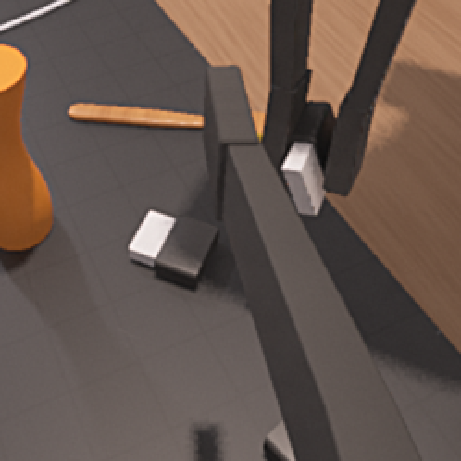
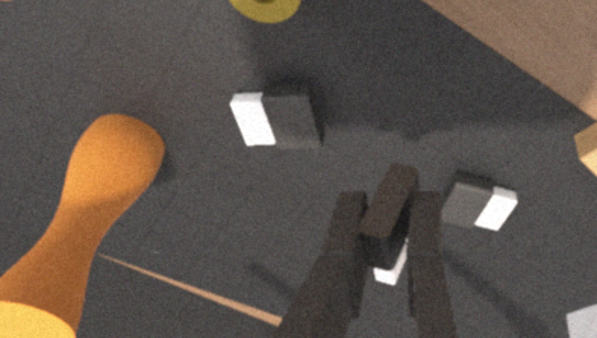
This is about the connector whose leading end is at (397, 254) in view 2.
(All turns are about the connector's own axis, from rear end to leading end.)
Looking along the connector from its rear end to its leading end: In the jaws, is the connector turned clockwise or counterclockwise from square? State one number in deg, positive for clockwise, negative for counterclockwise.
18

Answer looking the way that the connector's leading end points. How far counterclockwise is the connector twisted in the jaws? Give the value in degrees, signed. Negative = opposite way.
-18

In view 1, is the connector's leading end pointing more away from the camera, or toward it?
Toward

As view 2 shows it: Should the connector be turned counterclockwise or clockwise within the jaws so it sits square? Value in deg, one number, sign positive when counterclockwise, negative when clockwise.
18

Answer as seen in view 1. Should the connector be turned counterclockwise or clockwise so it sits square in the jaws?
Clockwise
